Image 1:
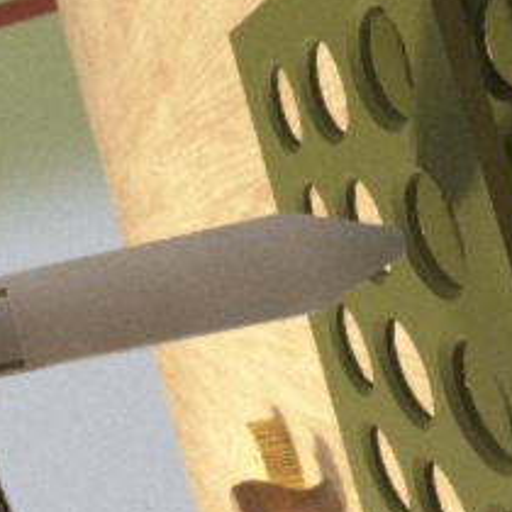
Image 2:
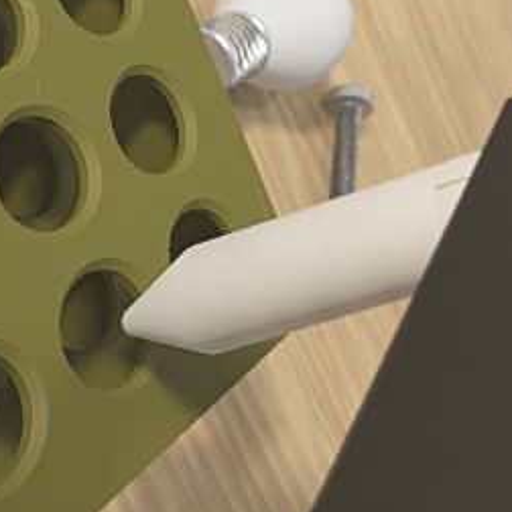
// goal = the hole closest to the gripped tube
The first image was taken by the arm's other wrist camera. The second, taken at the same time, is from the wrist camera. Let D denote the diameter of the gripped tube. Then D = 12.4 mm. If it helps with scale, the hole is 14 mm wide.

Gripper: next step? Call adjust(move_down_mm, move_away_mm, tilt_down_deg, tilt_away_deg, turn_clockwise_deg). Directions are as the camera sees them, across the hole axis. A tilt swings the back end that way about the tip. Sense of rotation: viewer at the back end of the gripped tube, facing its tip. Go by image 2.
adjust(-0.2, 0.2, 0, 0, 0)
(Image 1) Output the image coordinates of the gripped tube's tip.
(400, 240)
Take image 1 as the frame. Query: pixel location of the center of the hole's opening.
(426, 232)
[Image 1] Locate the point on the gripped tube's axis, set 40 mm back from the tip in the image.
(56, 314)
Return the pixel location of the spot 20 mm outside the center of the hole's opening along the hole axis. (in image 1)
(245, 272)
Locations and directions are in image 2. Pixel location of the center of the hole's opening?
(114, 326)
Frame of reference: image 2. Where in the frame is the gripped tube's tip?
(132, 322)
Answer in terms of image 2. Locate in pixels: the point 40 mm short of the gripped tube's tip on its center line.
(425, 230)
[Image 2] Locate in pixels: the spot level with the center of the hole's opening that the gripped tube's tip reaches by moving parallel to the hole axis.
(113, 328)
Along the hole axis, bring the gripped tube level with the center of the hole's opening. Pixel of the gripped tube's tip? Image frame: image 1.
(427, 234)
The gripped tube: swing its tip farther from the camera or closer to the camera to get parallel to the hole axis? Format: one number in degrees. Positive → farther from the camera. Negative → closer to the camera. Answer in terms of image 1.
0
